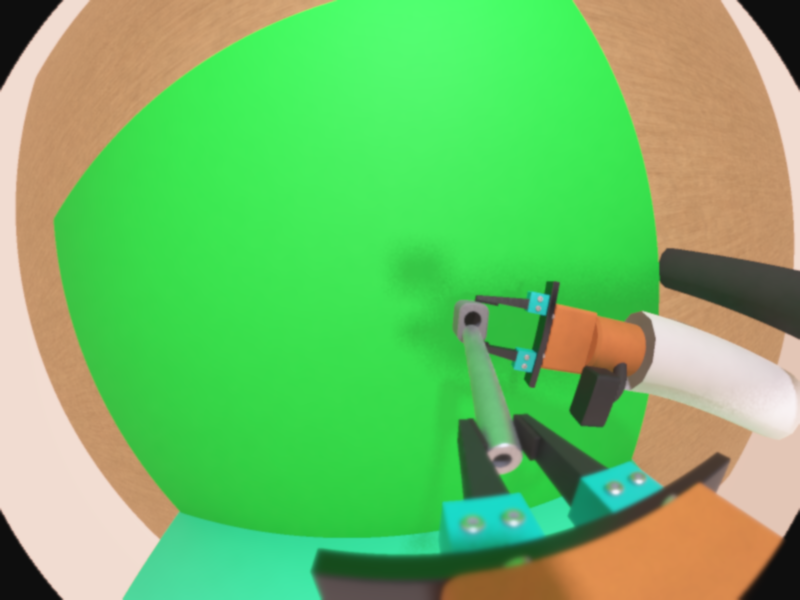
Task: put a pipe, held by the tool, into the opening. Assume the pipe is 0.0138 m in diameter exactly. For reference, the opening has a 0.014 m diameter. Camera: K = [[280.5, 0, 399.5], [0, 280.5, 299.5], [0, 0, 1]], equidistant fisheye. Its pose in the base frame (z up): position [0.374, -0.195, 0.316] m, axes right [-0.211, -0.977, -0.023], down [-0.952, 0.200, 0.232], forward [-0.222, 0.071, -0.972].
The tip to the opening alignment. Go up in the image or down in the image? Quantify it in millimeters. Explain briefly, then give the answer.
Tip at [471, 333], opening at [472, 320]
Gap along the axis ≈ 2.3 mm
Pushed straight in, it lands at [470, 333]
Its miss has a component of 12.8 px down in the image
Scale that way ≈ 1.28 px/mm
Offset = 12.8 / 1.28 = 10.0 mm
Final answer: 10.0 mm up
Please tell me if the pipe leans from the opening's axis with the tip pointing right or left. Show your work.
Tip at [471, 333]
50 mm back along its center line: [477, 358]
If it were straight, that would be at [487, 349]
The difference has a component of 8.5 px left
At about 1.61 px/mm, that's 8.5 / 1.61 = 5.3 mm
Its rear end leans asin(5.3 / 50) = 6° that way, so its tip points right
Final answer: Right
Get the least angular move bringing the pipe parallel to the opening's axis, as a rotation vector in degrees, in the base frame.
[7, 5, -1]
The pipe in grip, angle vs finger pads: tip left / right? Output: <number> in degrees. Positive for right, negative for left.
+9
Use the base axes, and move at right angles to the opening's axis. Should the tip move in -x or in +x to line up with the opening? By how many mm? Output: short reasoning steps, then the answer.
Move right ≈ 1.4 mm, along [-0.20, -0.98, 0.03]
Move down in the image ≈ -10.0 mm, along [-0.97, 0.21, 0.16]
x: 1.4 × -0.2 + -10.0 × -0.97 = 9.4 mm
Final answer: 9.4 mm +x
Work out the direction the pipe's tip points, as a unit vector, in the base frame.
[-0.07, -0.12, -0.99]
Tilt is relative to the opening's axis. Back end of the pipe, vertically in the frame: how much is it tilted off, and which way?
6°, down
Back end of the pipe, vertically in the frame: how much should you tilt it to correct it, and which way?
6°, up
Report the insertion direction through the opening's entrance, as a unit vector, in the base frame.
[-0.16, 0.00, -0.99]
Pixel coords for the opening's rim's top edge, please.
[473, 311]
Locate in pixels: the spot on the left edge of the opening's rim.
[463, 320]
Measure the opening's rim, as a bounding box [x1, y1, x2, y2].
[463, 311, 481, 329]
